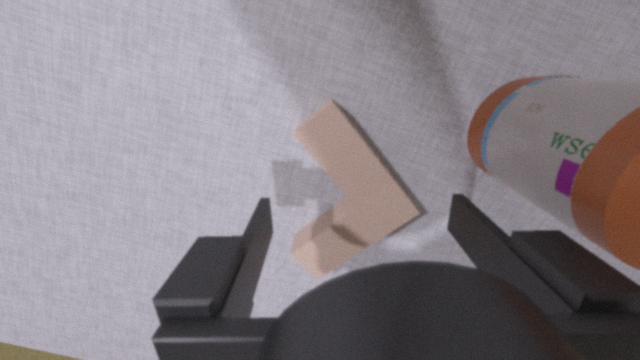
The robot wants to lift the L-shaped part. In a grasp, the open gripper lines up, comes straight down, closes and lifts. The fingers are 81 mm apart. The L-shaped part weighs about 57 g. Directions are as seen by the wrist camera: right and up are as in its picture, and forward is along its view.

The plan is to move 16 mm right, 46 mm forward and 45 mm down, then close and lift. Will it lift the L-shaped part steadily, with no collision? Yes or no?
No

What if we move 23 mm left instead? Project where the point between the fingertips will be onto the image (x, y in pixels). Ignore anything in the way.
(310, 212)

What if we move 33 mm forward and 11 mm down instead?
(351, 224)

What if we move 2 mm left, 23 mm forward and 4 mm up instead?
(349, 199)

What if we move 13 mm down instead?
(359, 239)
